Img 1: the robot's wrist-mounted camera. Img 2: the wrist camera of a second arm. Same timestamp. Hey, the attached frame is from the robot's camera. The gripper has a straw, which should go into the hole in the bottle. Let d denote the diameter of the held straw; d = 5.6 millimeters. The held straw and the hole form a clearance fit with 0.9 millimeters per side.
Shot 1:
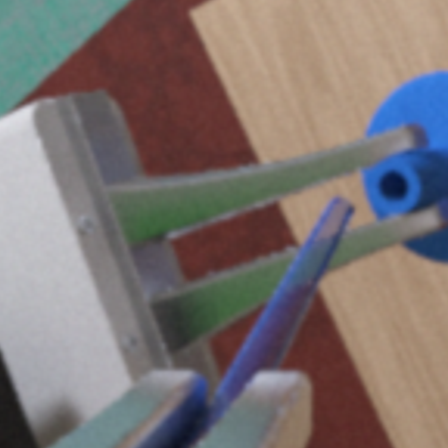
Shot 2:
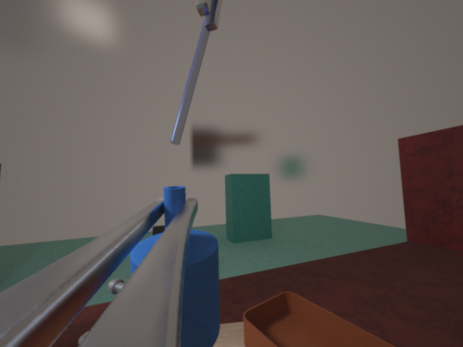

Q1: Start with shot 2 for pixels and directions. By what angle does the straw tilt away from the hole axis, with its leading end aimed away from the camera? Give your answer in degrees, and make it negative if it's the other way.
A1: -11
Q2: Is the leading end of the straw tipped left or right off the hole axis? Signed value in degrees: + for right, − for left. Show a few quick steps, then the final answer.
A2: Leading end at x=174, y=143
50 mm back along its center line: x=194, y=70
If it were straight, that would be at x=171, y=55
The difference has a component of 24.2 px right
At about 1.71 px/mm, that's 24.2 / 1.71 = 14.2 mm
Its tail end leans asin(14.2 / 50) = 16° that way, so its leading end points left
So: -16
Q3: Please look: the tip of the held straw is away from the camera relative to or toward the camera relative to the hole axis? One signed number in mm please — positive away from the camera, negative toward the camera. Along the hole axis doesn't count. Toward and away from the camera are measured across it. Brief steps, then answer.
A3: Shot 2: leading end at x=174, y=143, hole at x=174, y=187
Shot 1: leading end at x=340, y=209, hole at x=393, y=186
Let g be the gap along the axis, d the offset away from shot 2's camera, and s the offset to the right in shot 2
s ≈ 1.2 mm
In shot 2 it looks 26.2 mm out along the axis: 0.99 g + 0.14 d = 26.2
In shot 1 it looks 11.7 mm out along the axis: 0.43 g - 0.86 d - 0.29 s = 11.7
Solving: g = 26.6 mm, d = -0.7 mm
So: -0.7
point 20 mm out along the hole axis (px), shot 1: x=354, y=198
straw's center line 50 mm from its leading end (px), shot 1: x=294, y=295
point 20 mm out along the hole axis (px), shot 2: x=173, y=154
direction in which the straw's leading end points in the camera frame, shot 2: [-0.20, 0.96, -0.18]
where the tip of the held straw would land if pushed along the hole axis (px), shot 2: x=176, y=187
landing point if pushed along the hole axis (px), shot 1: x=393, y=192
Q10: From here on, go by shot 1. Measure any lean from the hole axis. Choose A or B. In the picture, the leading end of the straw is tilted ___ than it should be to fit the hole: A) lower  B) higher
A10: B
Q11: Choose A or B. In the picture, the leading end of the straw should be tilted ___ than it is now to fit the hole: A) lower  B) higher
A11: A
